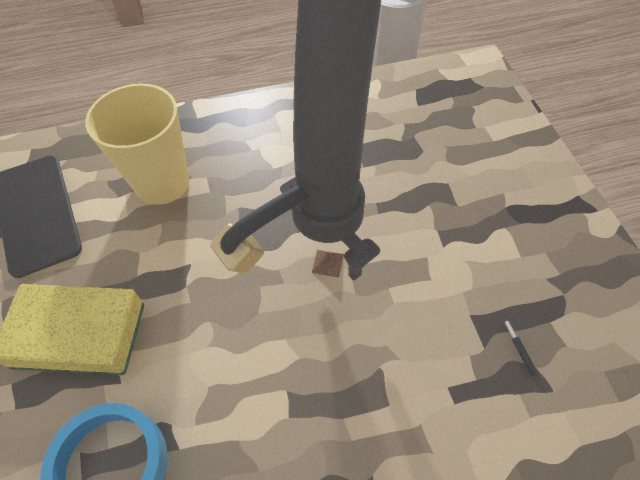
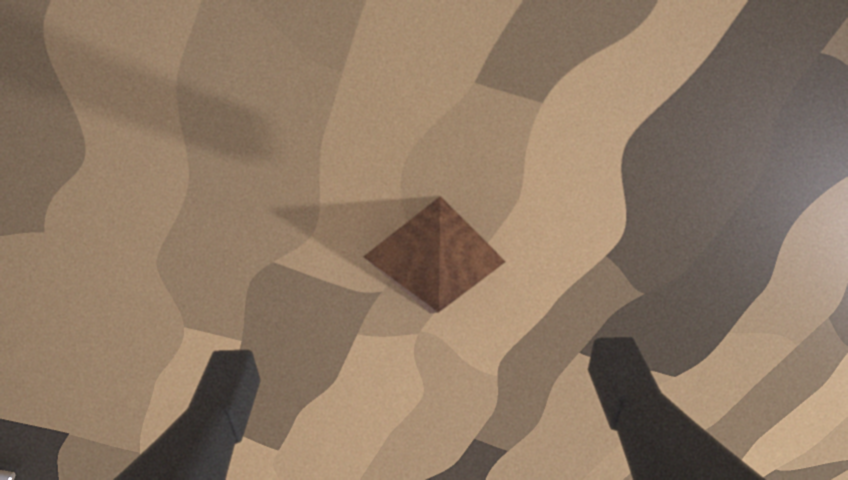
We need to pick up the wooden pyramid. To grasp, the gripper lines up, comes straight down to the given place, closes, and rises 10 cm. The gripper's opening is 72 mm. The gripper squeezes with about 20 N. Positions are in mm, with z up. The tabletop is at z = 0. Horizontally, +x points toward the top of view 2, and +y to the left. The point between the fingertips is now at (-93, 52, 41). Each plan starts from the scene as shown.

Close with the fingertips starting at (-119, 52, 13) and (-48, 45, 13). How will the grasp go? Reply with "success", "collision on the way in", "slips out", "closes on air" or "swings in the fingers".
slips out

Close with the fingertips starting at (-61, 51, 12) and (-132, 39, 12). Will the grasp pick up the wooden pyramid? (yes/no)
no
